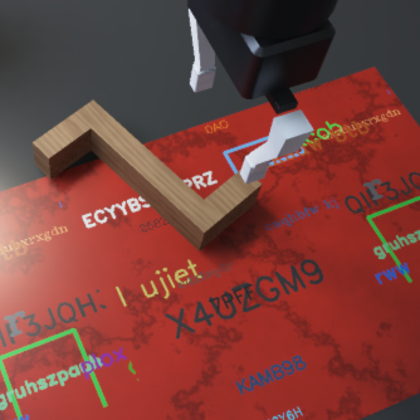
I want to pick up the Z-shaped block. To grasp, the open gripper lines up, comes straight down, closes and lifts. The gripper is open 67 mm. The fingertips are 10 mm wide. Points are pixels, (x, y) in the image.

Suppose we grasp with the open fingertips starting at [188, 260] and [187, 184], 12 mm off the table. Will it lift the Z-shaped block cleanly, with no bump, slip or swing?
Yes.
